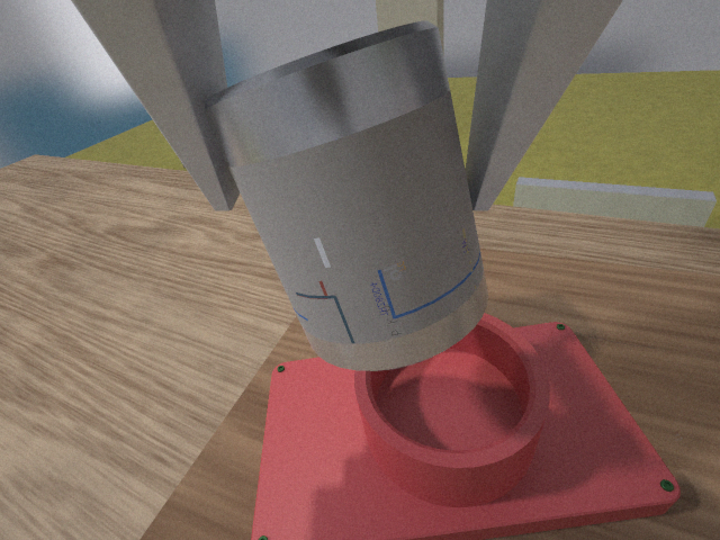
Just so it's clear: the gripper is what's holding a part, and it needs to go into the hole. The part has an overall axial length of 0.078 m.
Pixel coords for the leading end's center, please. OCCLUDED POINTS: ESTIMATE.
[395, 310]

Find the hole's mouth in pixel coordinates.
[446, 371]

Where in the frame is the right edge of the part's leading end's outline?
[481, 293]

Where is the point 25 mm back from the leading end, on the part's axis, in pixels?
[374, 245]

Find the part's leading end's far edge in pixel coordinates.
[400, 269]

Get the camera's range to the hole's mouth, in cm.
17.3 cm

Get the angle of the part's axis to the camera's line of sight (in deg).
57

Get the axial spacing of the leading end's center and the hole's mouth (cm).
4.67

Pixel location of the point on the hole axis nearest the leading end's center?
[447, 290]

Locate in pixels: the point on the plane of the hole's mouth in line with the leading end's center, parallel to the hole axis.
[404, 389]

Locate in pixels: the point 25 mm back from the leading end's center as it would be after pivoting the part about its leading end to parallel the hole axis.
[389, 251]

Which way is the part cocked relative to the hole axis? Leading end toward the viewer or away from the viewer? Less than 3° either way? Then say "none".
toward

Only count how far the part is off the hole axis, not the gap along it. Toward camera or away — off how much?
9.0 mm toward the camera.

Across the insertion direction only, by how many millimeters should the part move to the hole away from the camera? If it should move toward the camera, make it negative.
+9.0 mm
